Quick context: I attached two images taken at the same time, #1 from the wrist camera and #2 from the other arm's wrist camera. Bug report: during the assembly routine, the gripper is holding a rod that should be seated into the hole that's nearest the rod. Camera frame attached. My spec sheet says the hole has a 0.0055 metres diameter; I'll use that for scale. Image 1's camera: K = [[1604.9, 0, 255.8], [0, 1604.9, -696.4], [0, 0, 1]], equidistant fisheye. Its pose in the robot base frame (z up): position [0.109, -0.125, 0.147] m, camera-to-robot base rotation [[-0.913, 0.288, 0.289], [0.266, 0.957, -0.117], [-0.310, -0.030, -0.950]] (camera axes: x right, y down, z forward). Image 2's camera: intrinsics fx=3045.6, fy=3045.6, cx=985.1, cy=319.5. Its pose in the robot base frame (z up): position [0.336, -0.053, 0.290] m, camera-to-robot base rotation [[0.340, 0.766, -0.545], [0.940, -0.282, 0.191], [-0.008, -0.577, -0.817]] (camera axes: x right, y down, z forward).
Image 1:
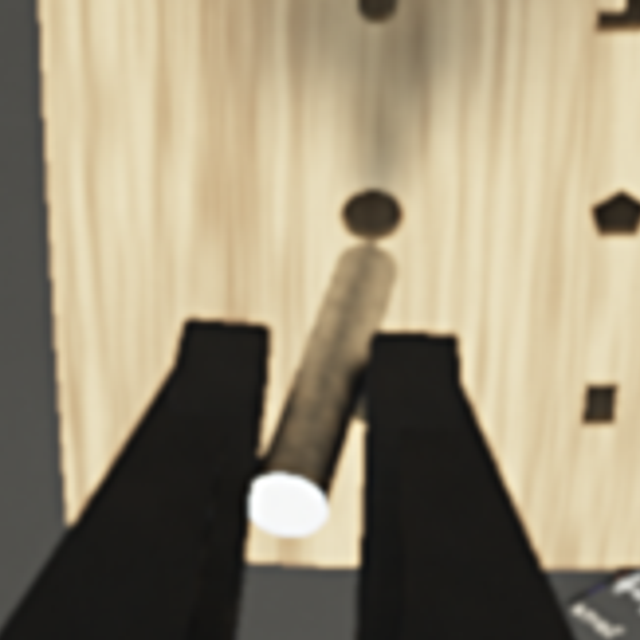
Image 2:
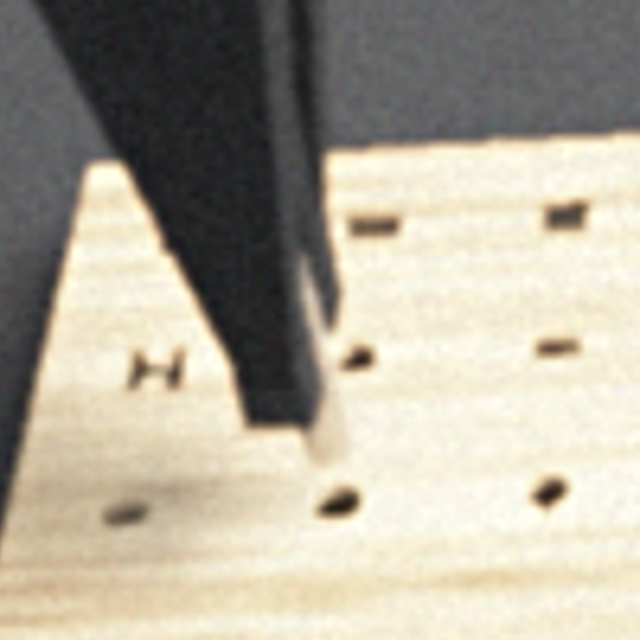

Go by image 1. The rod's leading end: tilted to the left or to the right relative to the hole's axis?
Right

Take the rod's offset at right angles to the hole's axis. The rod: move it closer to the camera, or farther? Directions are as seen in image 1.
Closer

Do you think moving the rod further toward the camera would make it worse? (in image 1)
No

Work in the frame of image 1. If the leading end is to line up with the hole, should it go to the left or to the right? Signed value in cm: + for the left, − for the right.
0.00
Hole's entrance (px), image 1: (371, 215)
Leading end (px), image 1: (367, 268)
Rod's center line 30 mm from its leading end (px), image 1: (292, 486)
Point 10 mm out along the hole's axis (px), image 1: (366, 275)
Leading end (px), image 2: (330, 447)
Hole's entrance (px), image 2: (336, 502)
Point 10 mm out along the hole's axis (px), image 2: (320, 433)
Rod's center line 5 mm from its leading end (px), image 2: (321, 416)
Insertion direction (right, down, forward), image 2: [0.02, 0.73, 0.68]
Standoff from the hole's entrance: 0.79 cm
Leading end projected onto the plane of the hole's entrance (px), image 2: (343, 502)
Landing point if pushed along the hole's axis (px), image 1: (371, 221)
